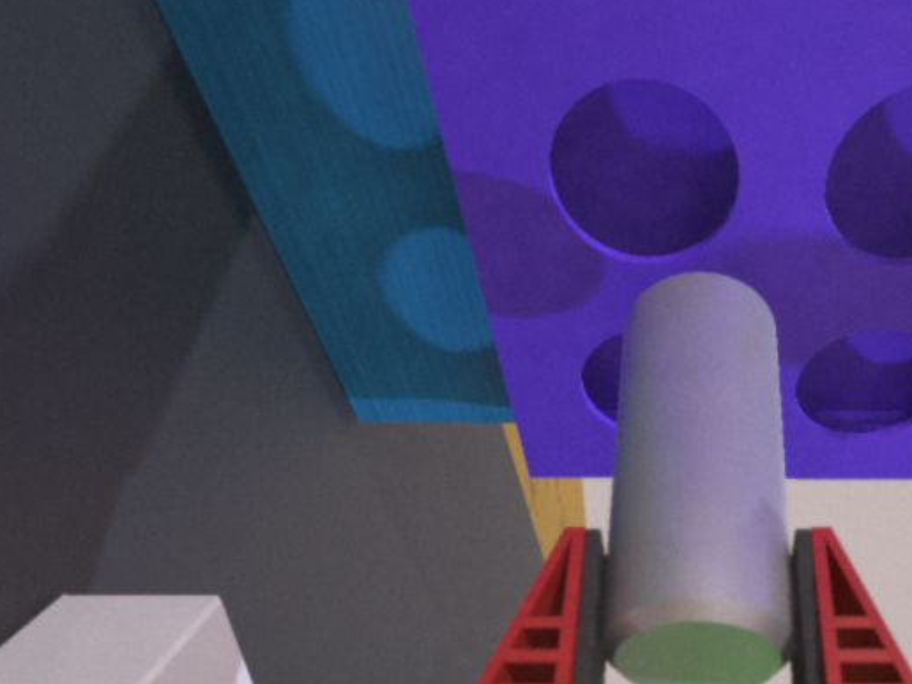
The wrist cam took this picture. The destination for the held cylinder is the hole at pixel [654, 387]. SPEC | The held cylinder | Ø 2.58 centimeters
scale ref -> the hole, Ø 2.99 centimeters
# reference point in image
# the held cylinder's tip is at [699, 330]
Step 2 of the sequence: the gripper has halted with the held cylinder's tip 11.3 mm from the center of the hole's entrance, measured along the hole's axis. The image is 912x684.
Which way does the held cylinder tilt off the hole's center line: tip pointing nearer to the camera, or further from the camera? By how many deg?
0°
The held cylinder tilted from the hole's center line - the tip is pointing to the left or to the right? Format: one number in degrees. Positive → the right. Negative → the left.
0
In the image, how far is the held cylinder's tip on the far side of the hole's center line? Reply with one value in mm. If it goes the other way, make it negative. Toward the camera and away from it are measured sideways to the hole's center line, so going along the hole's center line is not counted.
-24
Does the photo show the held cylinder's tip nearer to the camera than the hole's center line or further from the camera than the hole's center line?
Nearer
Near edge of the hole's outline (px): [654, 327]
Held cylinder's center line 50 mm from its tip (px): [698, 574]
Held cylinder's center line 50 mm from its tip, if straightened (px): [700, 574]
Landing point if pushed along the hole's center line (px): [699, 287]
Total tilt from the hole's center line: 0°
